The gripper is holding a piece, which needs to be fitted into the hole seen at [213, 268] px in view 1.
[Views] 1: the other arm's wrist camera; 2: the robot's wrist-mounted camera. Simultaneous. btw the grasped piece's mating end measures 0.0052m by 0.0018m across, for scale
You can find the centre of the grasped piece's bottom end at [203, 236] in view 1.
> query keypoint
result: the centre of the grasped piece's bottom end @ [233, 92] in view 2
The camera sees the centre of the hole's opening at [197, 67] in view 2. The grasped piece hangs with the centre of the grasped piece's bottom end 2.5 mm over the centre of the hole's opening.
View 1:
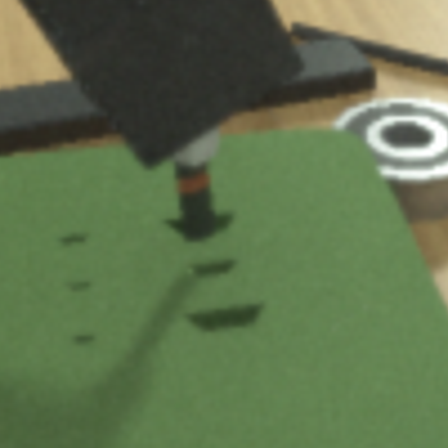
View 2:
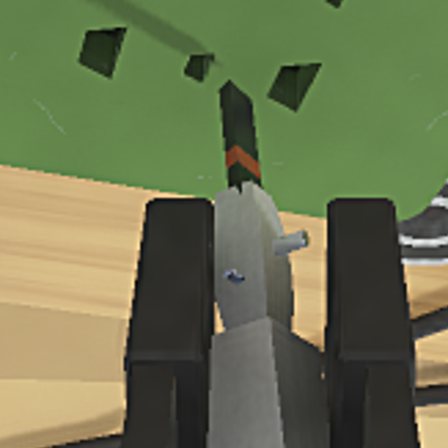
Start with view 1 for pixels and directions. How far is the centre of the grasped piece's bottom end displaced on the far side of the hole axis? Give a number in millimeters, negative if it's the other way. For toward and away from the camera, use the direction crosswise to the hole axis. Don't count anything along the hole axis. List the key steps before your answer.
View 1: leading end at [203, 236], hole at [213, 268]
View 2: leading end at [233, 92], hole at [197, 67]
Let g be the gap along the axis, d the offset away from view 1's camera, and s the offset to the right in view 1
s ≈ -0.9 mm
In view 1 it looks 4.4 mm out along the axis: 0.8 g + 0.6 d = 4.4
In view 2 it looks 4.2 mm across the axis (right is positive): 0.97 d - 0.24 s = 4.2
Solving: g = 2.4 mm, d = 4.1 mm
Final answer: 4.1
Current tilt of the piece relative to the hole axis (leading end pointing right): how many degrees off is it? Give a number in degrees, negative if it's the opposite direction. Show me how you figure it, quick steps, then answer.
Leading end at [203, 236]
10 mm back along its center line: [194, 168]
If it were straight, that would be at [196, 173]
The difference has a component of 1.7 px left
At about 7.91 px/mm, that's 1.7 / 7.91 = 0.2 mm
Its rear end leans asin(0.2 / 10) = 1° that way, so its leading end points right
Final answer: 1
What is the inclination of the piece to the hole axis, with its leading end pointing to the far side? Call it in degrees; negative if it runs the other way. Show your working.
Leading end at [203, 236]
10 mm back along its center line: [194, 168]
If it were straight, that would be at [196, 173]
The difference has a component of 6.5 px to the far side
At about 4.1 px/mm, that's 6.5 / 4.1 = 1.6 mm
Its rear end leans asin(1.6 / 10) = 9° that way, so its leading end points to the near side
Final answer: -9
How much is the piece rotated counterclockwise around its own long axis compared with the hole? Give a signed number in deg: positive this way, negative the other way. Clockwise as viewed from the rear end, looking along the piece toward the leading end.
42
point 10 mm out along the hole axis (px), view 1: [206, 206]
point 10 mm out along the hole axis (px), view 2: [189, 152]
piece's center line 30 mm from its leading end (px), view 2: [265, 396]
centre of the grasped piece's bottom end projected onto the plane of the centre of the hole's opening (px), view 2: [234, 71]
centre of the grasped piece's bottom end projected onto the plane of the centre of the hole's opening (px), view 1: [205, 251]
